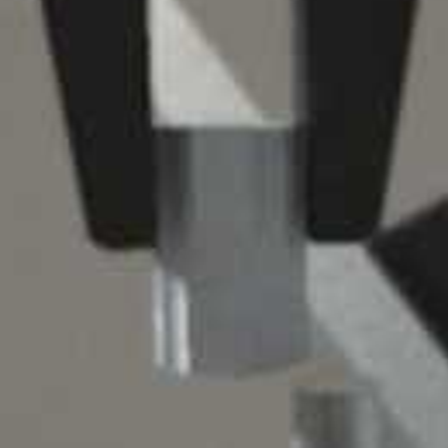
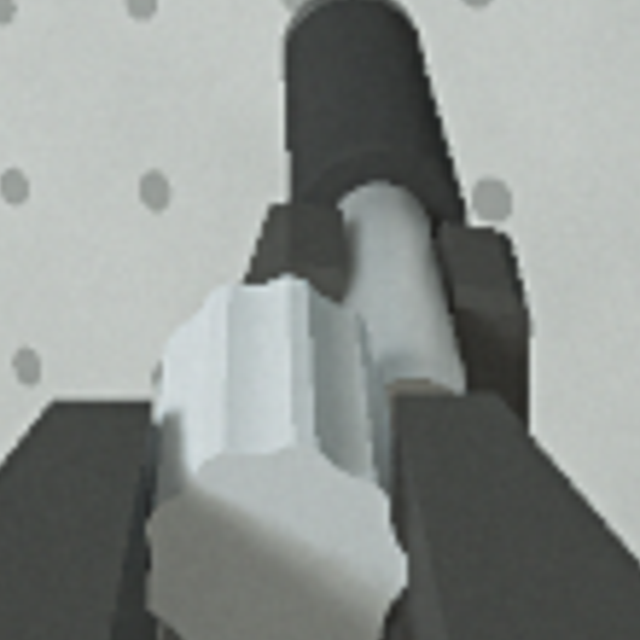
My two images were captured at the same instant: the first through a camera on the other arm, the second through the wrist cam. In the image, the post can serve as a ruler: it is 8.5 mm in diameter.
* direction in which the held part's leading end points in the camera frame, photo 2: [0.01, -0.23, 0.97]
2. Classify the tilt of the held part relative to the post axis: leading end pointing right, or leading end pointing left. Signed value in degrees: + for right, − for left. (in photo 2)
0
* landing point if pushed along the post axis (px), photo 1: (233, 376)
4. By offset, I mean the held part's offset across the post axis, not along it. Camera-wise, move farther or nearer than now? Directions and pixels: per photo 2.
Farther
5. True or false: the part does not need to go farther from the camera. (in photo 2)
False
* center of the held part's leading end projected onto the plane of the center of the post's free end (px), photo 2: (271, 367)
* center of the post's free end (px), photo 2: (413, 434)
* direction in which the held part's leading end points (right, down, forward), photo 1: [0.01, 0.99, 0.14]
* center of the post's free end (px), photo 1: (336, 383)
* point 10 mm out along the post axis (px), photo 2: (425, 510)
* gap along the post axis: 1.5 mm
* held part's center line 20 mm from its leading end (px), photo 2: (274, 535)
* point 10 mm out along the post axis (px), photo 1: (335, 280)
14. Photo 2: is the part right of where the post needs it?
no
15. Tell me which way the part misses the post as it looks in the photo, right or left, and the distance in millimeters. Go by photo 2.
Left, 9.1 millimeters
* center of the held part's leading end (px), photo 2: (271, 377)
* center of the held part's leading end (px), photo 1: (233, 361)
